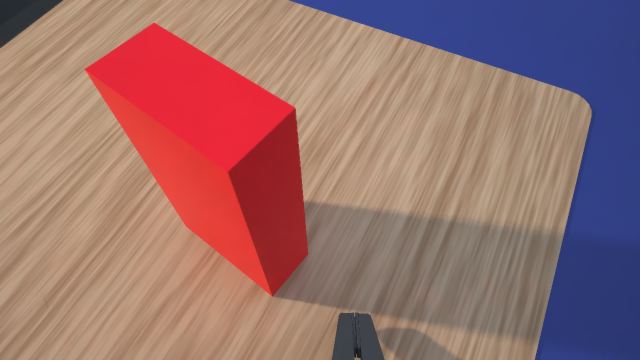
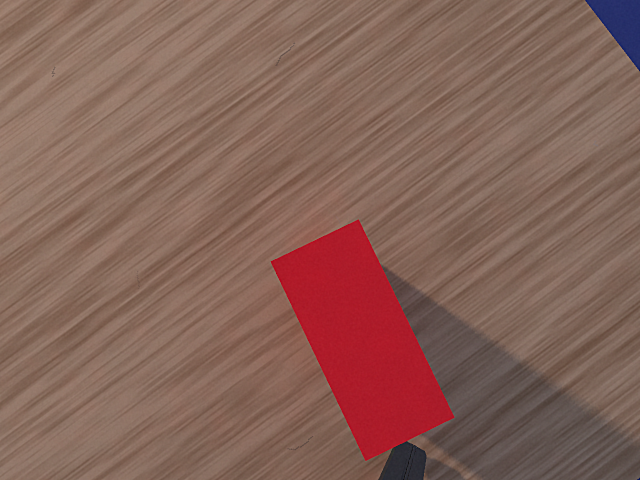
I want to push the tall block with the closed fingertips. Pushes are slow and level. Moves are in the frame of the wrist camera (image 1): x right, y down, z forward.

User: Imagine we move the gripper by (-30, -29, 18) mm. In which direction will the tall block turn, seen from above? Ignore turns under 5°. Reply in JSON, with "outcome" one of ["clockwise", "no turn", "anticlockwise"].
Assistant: {"outcome": "anticlockwise"}
